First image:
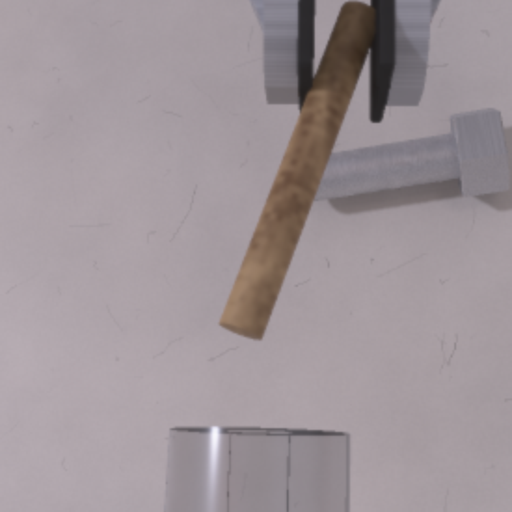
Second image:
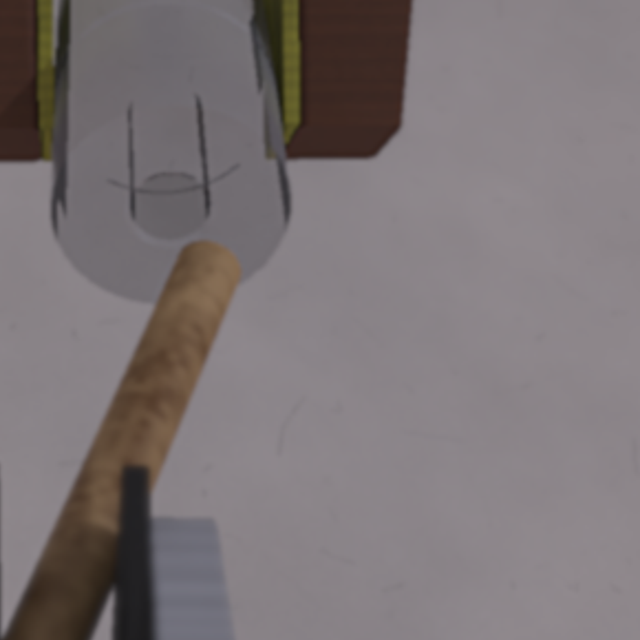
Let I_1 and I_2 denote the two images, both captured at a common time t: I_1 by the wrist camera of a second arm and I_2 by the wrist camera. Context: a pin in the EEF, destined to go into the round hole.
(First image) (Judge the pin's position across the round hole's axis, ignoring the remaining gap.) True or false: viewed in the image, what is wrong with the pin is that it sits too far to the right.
False
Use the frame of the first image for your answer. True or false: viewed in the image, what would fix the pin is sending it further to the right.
True
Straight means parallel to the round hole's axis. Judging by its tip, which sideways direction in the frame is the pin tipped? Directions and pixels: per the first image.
Left
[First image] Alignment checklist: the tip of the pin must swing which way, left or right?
right
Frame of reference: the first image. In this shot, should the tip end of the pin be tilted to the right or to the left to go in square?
It should be tilted to the right.
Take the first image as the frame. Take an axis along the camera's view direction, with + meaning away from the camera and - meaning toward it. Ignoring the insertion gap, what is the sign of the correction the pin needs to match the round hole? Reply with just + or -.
+
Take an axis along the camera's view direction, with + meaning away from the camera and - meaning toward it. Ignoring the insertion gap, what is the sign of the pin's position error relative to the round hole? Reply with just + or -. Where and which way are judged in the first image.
-
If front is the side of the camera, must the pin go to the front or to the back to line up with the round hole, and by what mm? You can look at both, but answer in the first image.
To the back, 2.3 mm.
